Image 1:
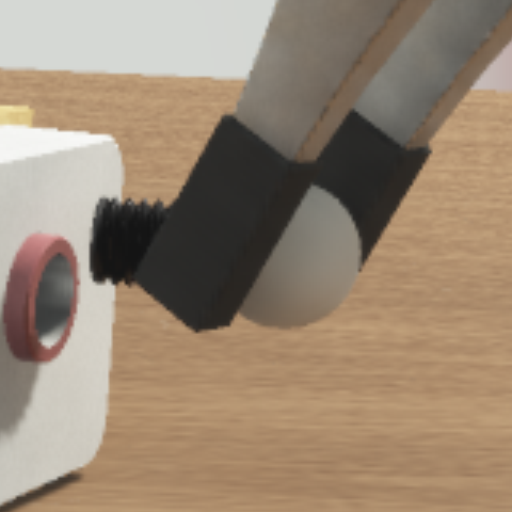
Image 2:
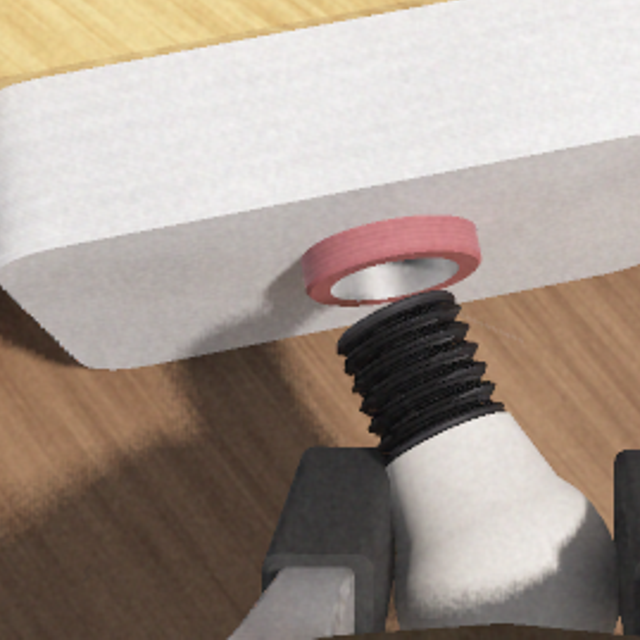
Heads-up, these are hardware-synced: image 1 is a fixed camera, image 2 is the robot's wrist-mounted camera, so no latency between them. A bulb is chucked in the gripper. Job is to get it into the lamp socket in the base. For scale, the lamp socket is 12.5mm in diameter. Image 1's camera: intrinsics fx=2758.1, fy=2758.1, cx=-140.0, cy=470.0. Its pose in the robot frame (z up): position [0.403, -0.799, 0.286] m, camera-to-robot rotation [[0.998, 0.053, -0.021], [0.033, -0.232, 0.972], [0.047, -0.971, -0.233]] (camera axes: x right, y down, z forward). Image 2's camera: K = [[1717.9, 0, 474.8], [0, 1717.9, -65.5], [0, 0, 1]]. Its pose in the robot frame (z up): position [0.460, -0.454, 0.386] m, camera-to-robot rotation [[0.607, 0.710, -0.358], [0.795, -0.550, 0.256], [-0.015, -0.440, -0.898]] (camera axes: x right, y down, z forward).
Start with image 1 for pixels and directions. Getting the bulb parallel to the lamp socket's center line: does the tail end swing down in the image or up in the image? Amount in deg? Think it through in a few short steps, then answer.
Leading end at x=97, y=239
30 mm back along its center line: x=327, y=257
If it were straight, that would be at x=316, y=266
The difference has a component of 10.6 px up in the image
At about 7.88 px/mm, that's 10.6 / 7.88 = 1.3 mm
Its tail end leans asin(1.3 / 30) = 2° that way, so its leading end points down in the image
Answer: Down, 2°

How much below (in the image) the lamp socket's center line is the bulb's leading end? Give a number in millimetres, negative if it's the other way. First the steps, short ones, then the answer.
Leading end at x=97, y=239, lamp socket at x=54, y=300
Gap along the axis ≈ 5.9 mm
Pushed straight in, it lands at x=56, y=234
Its miss has a component of 65.1 px up in the image
Scale that way ≈ 7.56 px/mm
Offset = 65.1 / 7.56 = 8.6 mm
Answer: -8.6

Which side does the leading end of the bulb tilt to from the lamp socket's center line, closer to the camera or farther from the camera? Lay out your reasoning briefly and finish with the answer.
If it were straight, the bulb would be seen about 68° from end-on
It's seen about 80° from end-on
Its tail end leans 80 - 68 = 12° farther from the camera, so its leading end points closer to the camera
Answer: Closer

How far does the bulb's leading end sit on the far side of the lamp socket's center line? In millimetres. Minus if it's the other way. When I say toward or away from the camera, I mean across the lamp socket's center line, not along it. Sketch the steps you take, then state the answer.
Image 1: leading end at x=97, y=239, lamp socket at x=54, y=300
Image 2: leading end at x=394, y=318, lamp socket at x=395, y=279
Let g be the gap along the axis, d the offset away from image 1's camera, and s the offset downward in image 1
s ≈ -8.6 mm
In image 1 it looks 4.6 mm out along the axis: 0.92 g + 0.39 d = 4.6
In image 2 it looks -0.7 mm across the axis (right is positive): 0.99 d - 0.16 s = -0.7
Solving: g = 5.9 mm, d = -2.1 mm
Answer: -2.1
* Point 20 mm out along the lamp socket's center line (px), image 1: x=194, y=318
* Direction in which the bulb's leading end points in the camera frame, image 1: [-0.96, -0.10, 0.25]
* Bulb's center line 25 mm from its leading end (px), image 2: x=509, y=589
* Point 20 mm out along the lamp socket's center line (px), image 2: x=433, y=492
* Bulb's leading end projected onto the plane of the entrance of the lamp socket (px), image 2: x=383, y=255

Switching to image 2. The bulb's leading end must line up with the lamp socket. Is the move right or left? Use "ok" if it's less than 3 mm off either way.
ok

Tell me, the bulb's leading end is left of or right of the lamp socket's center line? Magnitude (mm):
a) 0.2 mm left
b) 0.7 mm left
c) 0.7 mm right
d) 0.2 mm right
b
